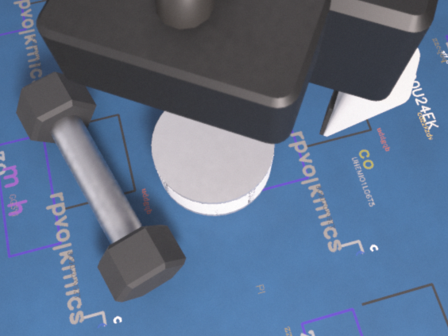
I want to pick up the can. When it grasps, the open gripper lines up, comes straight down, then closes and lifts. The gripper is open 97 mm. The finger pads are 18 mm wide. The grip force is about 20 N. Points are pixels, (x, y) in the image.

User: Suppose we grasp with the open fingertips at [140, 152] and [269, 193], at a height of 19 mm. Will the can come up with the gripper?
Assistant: Yes
